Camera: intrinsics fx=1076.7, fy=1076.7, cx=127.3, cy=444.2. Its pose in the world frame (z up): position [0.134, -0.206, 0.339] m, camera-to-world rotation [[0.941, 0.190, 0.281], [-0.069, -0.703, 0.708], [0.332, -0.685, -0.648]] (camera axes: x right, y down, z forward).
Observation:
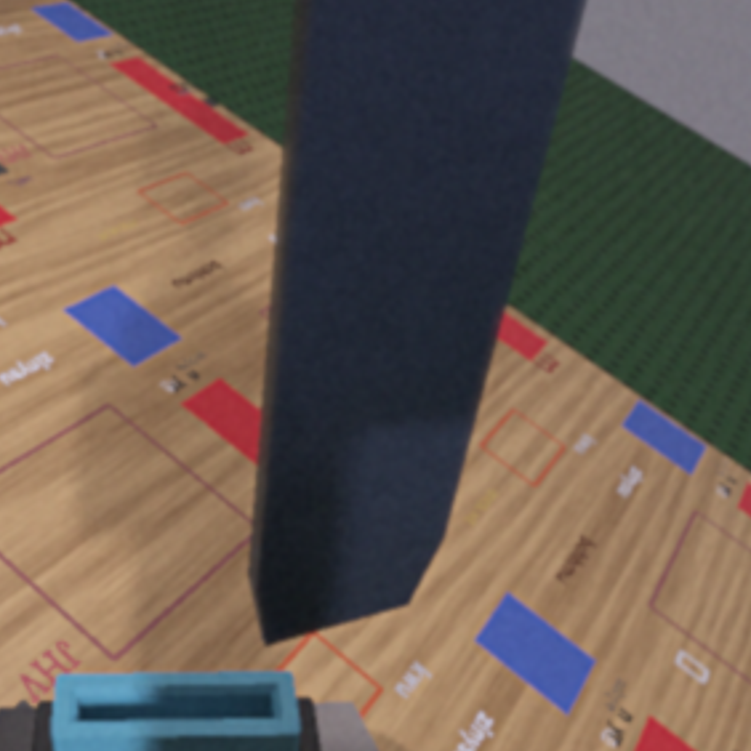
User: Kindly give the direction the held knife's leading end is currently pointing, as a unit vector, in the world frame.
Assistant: [0.35, -0.04, -0.94]

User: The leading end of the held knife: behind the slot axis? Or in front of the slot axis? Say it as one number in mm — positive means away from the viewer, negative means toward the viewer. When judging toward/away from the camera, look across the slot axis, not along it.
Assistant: 3.3

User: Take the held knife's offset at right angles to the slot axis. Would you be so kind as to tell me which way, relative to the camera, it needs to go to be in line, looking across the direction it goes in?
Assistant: Toward the camera

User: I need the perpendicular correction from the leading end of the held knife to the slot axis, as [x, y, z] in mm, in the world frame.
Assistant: [-12.4, -0.7, -4.8]

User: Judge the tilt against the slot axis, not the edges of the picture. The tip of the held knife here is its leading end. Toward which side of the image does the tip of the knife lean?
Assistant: Left

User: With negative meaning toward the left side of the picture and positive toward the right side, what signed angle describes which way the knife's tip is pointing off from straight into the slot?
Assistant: -2°

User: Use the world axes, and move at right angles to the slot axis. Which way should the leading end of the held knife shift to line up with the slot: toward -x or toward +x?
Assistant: -x

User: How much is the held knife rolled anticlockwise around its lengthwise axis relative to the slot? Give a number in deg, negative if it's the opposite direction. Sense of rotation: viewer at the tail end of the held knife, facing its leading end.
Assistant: 19

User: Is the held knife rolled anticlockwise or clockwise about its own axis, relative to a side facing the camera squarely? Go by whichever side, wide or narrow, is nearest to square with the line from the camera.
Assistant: anticlockwise

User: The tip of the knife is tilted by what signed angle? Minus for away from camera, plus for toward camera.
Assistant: -3°

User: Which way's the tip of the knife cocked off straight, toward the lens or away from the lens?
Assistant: Away

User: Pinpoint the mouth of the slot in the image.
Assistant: (174,703)

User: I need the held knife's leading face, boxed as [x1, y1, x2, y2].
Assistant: [261, 598, 408, 647]

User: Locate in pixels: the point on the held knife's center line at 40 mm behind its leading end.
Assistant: (415,173)

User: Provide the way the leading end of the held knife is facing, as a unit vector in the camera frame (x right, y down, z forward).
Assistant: [0.02, 0.73, 0.68]

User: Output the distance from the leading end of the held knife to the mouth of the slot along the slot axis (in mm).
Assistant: 7.9 mm

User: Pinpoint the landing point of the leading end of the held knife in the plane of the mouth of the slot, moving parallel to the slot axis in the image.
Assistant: (328,683)
